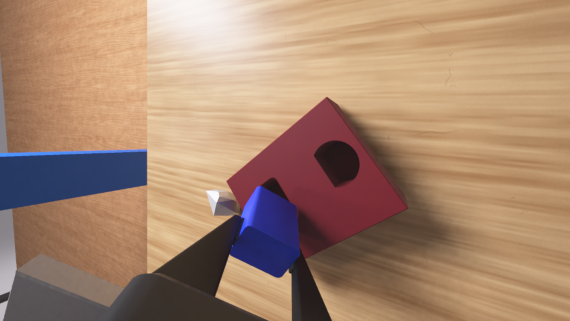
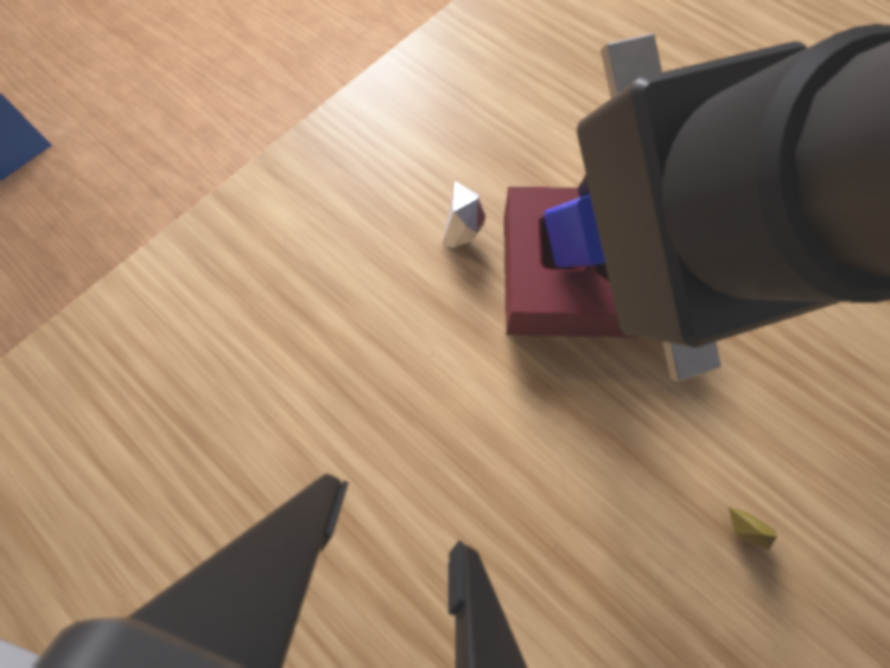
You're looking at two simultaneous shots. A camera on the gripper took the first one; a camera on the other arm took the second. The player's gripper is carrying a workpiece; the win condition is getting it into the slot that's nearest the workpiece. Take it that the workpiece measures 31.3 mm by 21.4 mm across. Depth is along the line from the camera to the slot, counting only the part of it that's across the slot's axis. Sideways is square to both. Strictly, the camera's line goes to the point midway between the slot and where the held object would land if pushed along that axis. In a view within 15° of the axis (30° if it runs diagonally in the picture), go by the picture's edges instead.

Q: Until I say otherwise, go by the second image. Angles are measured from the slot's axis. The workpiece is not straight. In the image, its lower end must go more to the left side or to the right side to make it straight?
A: right

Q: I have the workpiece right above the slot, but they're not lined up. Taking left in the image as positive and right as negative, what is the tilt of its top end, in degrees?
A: -19°

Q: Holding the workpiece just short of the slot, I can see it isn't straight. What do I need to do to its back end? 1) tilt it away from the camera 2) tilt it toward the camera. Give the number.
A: 1

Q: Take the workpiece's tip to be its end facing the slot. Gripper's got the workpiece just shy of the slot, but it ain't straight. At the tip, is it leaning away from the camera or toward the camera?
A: Away

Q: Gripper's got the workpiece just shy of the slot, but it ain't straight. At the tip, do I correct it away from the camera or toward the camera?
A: Toward

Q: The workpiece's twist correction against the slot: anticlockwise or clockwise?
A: The twist correction is clockwise.

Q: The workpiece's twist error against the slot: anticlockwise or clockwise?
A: The twist error is anticlockwise.

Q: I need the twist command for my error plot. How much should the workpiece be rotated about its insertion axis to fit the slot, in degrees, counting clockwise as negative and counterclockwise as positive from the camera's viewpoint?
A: -19°

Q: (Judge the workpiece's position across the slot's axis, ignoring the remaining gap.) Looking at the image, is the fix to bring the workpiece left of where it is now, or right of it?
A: The fix is to bring it left.

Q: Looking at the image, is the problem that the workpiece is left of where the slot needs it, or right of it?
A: It's right of it.

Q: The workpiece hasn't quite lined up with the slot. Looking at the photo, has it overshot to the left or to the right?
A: It has overshot to the right.
